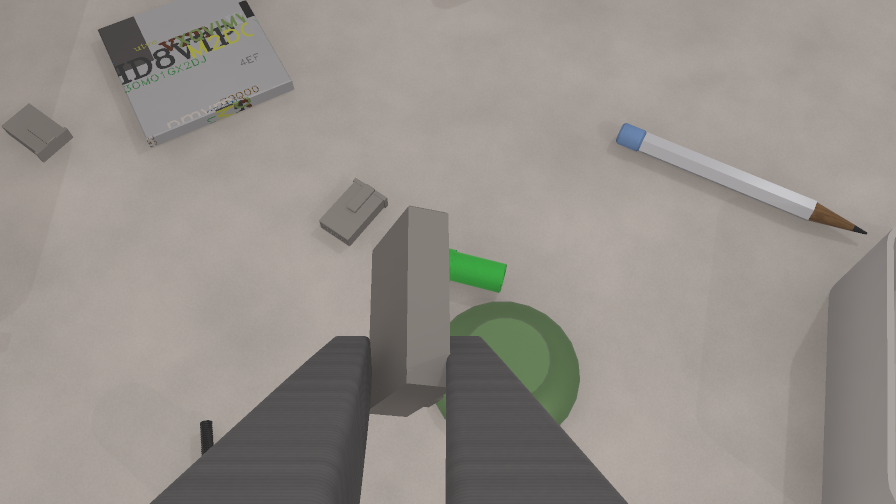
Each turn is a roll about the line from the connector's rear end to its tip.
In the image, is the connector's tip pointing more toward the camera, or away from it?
Away
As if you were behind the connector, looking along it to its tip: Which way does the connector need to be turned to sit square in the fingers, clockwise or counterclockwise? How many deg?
Counterclockwise, 23.4°
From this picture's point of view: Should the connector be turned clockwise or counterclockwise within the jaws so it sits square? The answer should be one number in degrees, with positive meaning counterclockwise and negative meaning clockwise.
+23.4
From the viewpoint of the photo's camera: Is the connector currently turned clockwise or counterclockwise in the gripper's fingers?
Clockwise
